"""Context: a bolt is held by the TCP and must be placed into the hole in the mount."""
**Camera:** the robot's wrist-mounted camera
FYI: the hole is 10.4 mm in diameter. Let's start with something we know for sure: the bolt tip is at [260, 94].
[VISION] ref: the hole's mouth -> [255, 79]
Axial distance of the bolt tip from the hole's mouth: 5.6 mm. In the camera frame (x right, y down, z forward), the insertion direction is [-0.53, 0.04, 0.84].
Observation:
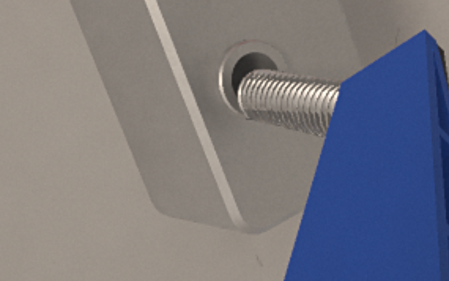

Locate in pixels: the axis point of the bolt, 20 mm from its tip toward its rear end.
[317, 106]

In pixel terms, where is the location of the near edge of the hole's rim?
[231, 80]

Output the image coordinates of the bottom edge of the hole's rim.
[256, 107]

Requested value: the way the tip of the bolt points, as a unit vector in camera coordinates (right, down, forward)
[-0.54, -0.07, 0.84]

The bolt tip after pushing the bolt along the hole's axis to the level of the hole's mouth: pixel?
[246, 95]

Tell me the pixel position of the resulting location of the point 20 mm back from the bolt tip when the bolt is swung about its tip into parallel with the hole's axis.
[316, 93]

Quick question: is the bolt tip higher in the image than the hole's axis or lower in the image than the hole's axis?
lower

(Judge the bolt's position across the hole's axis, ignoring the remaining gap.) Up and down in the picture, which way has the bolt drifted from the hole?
Down

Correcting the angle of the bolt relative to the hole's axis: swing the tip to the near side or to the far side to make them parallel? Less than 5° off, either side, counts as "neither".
neither

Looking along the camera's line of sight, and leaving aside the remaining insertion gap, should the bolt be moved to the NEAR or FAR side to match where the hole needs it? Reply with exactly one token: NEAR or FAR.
FAR

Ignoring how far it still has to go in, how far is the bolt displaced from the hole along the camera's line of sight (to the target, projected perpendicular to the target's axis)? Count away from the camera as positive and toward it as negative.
-2.2 mm

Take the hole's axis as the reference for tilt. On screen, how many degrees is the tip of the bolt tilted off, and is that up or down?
6°, up

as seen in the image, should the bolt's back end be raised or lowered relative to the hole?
it should be raised.
